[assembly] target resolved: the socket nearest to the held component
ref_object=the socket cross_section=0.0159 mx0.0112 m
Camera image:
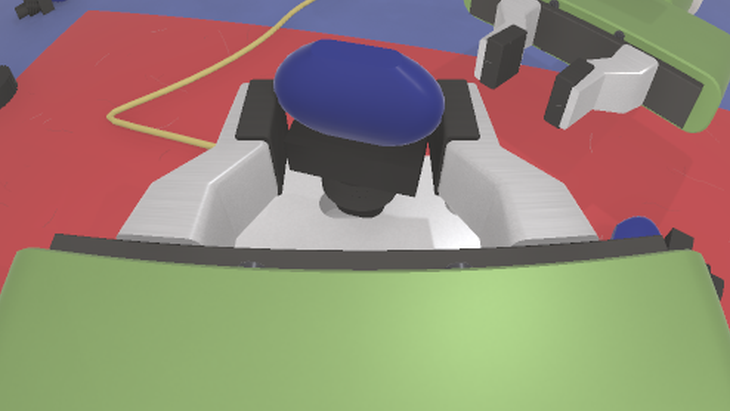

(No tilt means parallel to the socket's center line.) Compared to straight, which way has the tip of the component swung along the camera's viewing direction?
Away from the camera

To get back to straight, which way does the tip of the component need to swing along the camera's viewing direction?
Toward the camera

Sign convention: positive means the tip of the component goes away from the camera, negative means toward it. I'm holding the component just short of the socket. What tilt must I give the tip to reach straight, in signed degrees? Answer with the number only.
-4

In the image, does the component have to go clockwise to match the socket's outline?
No.

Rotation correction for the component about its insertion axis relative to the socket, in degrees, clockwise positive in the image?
-15

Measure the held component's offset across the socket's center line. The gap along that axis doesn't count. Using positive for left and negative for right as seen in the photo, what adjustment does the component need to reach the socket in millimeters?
+4.5 mm

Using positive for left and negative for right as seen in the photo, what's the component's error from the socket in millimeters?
-4.5 mm

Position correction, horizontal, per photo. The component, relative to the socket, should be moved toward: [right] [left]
Left

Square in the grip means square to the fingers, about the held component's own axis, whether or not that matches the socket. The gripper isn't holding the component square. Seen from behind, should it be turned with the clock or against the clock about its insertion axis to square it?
It should be turned against the clock.

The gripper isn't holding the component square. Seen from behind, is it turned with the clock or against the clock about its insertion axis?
It's turned with the clock.

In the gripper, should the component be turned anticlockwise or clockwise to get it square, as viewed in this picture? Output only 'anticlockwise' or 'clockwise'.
anticlockwise
